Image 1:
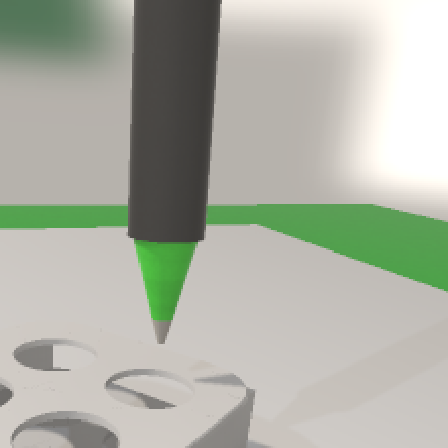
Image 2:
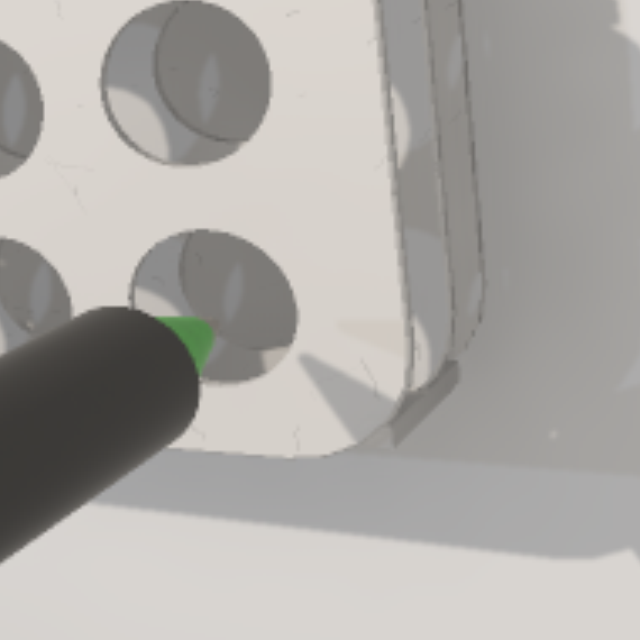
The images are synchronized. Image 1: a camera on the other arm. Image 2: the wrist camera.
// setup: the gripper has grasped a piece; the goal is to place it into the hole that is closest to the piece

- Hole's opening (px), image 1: (150, 387)
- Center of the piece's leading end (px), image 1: (160, 343)
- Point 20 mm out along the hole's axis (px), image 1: (156, 308)
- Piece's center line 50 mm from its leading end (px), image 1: (171, 122)
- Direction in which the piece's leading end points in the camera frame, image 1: [-0.04, 0.94, 0.34]
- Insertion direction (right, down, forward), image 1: [-0.06, 0.93, 0.37]
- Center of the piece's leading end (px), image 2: (213, 324)
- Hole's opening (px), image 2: (209, 308)
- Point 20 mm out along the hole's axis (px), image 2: (141, 353)
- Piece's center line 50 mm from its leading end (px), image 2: (15, 444)
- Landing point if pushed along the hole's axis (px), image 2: (245, 302)
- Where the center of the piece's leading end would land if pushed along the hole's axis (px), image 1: (157, 380)

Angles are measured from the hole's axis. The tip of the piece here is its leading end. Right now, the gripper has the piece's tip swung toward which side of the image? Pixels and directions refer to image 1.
Right

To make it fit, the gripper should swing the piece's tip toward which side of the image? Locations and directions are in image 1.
Left

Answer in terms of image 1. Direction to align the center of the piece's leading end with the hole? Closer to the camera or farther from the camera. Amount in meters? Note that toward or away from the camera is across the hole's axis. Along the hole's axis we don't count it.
Closer, 0.0045 m

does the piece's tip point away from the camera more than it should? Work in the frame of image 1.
no

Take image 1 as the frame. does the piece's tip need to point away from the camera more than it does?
yes
